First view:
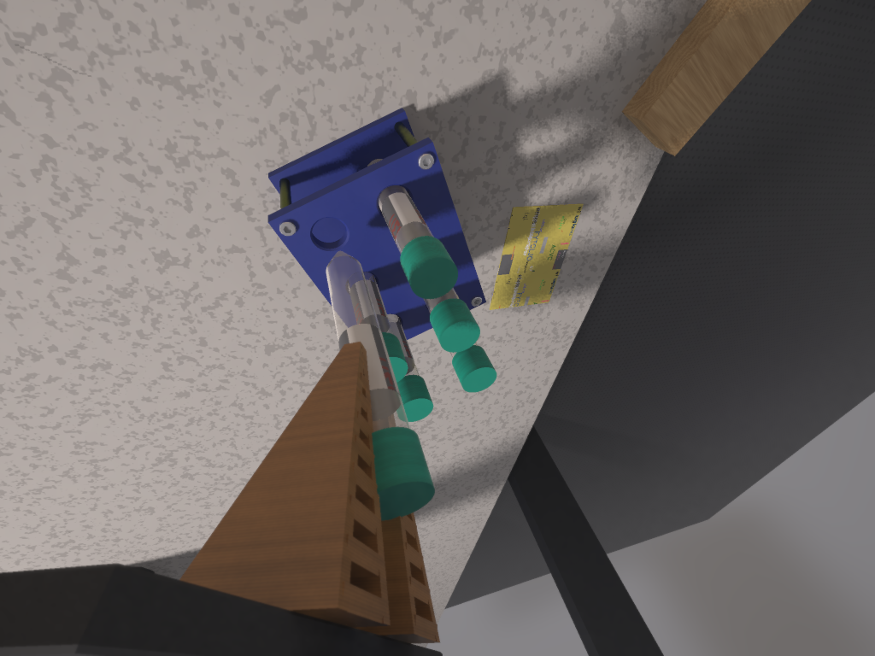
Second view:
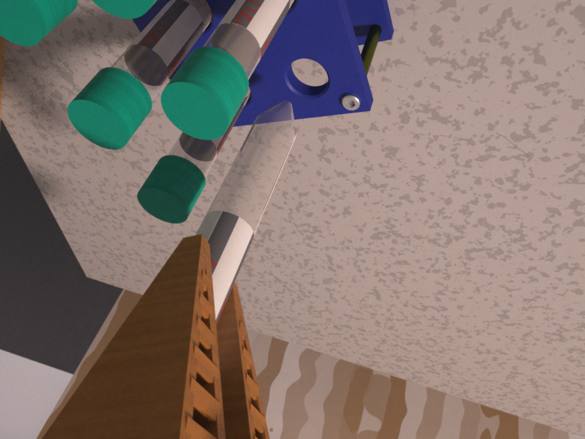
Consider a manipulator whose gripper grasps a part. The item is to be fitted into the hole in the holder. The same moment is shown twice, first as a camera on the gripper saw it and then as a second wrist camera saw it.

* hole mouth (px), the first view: [330, 234]
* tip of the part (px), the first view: [340, 254]
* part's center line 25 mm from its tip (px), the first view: [348, 289]
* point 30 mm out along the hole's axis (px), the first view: [338, 272]
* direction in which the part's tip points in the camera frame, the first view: [-0.30, -0.65, 0.70]
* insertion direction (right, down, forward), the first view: [-0.30, -0.65, 0.70]
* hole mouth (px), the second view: [306, 79]
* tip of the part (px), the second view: [286, 104]
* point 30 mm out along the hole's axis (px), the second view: [281, 134]
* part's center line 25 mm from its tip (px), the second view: [262, 156]
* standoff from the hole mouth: 1.6 cm
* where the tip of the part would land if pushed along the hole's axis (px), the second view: [300, 76]
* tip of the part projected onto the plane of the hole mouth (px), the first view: [335, 235]
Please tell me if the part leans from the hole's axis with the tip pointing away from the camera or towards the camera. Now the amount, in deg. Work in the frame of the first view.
0 degrees
